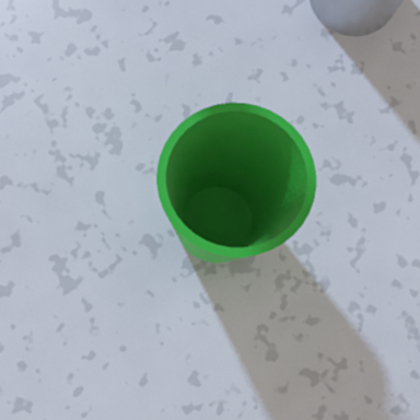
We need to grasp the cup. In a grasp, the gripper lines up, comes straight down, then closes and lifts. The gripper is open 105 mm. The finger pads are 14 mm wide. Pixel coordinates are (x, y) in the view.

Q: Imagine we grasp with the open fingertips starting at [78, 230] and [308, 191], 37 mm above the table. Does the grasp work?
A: Yes.
